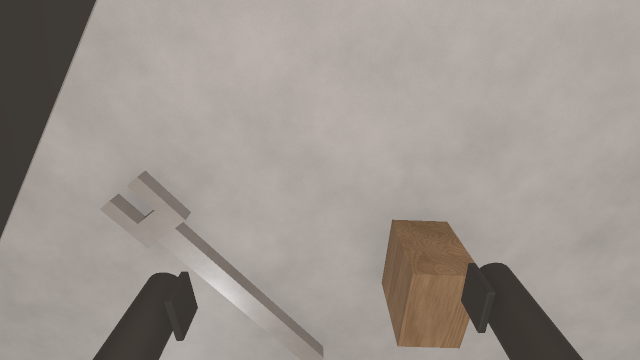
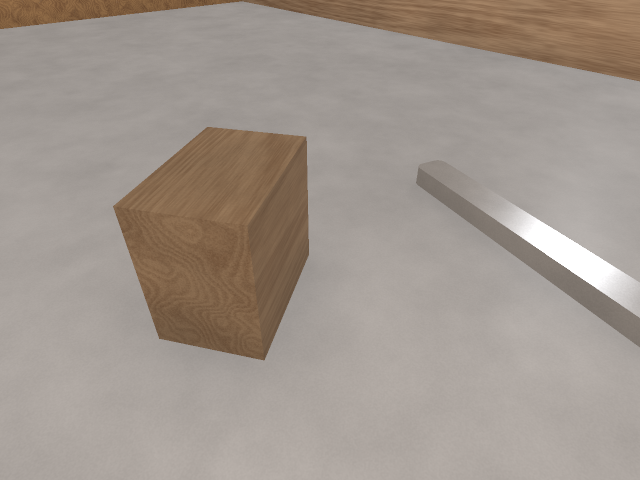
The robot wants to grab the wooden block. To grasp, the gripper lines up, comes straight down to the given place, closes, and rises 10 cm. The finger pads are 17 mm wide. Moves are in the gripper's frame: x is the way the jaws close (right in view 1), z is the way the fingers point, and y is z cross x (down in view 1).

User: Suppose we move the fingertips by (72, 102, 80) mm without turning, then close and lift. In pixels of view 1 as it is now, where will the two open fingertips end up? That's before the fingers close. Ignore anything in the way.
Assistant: (364, 311) and (496, 307)

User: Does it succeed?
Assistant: Yes.
